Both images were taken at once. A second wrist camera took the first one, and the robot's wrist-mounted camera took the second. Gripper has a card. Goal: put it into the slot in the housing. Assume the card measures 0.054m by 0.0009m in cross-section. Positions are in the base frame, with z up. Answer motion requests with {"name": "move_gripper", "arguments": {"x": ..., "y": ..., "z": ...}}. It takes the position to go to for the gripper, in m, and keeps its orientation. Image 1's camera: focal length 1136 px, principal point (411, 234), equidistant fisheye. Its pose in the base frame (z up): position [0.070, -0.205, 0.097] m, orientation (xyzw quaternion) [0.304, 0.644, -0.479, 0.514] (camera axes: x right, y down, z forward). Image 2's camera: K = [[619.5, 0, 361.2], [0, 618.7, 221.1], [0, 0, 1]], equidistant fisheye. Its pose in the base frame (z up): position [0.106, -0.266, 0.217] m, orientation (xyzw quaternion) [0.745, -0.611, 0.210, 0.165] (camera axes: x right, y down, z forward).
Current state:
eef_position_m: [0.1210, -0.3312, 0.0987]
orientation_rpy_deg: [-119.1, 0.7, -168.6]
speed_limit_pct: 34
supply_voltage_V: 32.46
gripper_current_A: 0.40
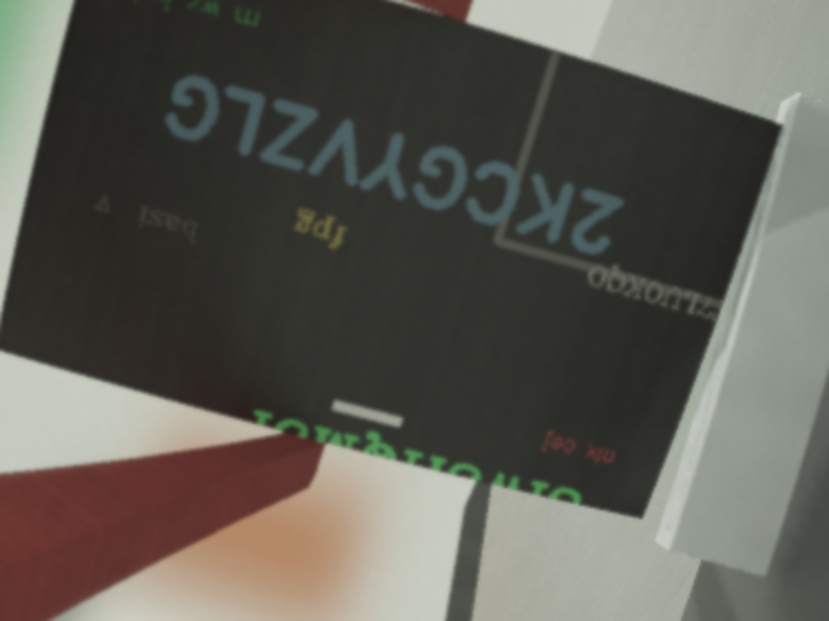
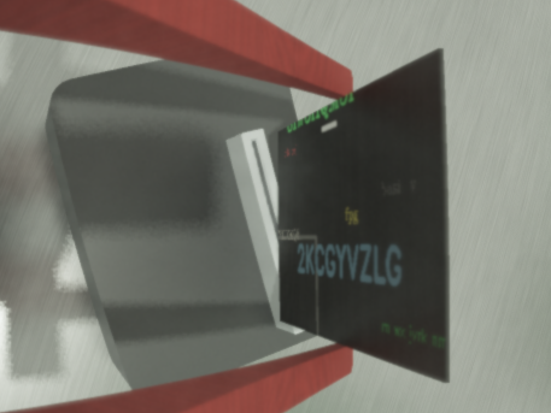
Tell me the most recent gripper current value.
0.40 A

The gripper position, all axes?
[0.1210, -0.3312, 0.0987]
